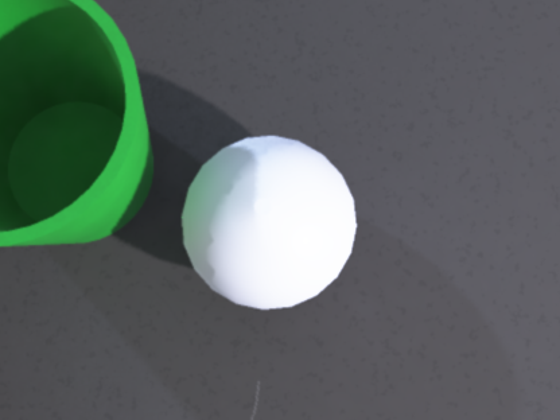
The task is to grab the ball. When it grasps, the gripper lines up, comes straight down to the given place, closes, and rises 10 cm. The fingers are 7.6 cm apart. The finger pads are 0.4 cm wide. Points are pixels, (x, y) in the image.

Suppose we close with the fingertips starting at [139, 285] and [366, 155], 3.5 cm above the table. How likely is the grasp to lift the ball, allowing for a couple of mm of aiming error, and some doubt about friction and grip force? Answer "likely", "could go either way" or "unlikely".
could go either way
